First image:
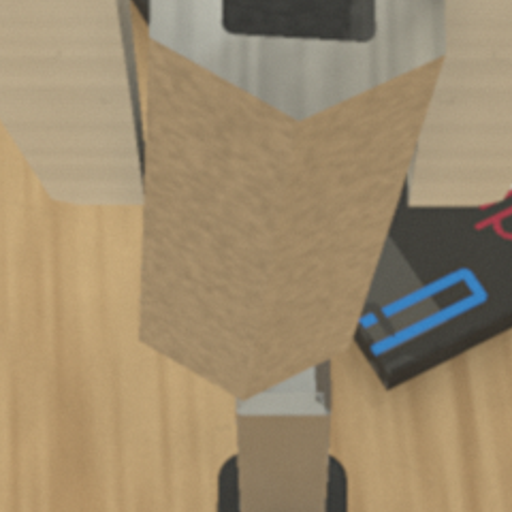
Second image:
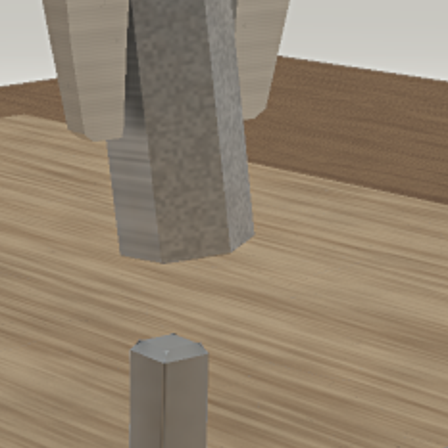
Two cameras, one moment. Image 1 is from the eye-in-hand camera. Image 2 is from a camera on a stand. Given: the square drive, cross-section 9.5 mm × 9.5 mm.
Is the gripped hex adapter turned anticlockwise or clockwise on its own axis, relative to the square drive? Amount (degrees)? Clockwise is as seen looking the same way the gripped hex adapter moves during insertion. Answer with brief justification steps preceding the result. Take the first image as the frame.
Across its leading end, its midline runs from [140, 286] to [348, 295]
Matched to the square drive, that would run from [140, 286] to [348, 295]
So it's rolled about 0°
=> 0°
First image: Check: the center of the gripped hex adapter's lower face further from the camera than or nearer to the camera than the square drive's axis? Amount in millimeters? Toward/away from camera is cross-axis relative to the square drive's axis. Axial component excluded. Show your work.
The first image: leading end at [244, 290], square drive at [283, 364]
The second image: leading end at [187, 246], square drive at [169, 341]
Let g be the gap along the axis, d the offset away from the first image's camera, and s the offset to the right in the first image
s ≈ -3.6 mm
In the first image it looks 6.7 mm out along the axis: 0.46 g + 0.89 d + 0.02 s = 6.7
In the second image it looks 15.3 mm out along the axis: 0.96 g - 0.23 d - 0.19 s = 15.3
Solving: g = 15.2 mm, d = -0.2 mm
=> 0.2 mm nearer
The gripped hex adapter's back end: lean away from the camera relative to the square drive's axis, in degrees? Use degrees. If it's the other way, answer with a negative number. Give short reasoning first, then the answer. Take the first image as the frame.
Leading end at [244, 290]
30 mm back along its center line: [273, 123]
If it were straight, that would be at [238, 90]
The difference has a component of 31.9 px nearer to the camera
At about 10.97 px/mm, that's 31.9 / 10.97 = 2.9 mm
Its back end leans asin(2.9 / 30) = 6° that way, so its leading end points further from the camera
=> -6
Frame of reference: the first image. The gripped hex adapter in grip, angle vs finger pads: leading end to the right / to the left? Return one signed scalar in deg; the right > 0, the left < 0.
-5
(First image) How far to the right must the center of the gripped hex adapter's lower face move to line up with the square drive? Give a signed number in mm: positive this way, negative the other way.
3.6
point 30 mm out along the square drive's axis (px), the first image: [284, 197]
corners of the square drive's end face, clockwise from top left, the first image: [244, 330], [322, 330], [323, 400], [243, 400]
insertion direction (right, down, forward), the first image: [-0.02, 0.43, 0.90]
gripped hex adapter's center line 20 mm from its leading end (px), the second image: [173, 124]
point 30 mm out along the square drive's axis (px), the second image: [173, 159]
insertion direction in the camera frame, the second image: [0.02, 0.94, 0.34]
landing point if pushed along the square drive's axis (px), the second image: [185, 337]
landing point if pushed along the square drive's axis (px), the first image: [247, 368]
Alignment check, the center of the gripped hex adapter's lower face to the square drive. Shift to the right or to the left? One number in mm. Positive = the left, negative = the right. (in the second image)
2.5
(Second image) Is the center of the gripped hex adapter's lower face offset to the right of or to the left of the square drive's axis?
right
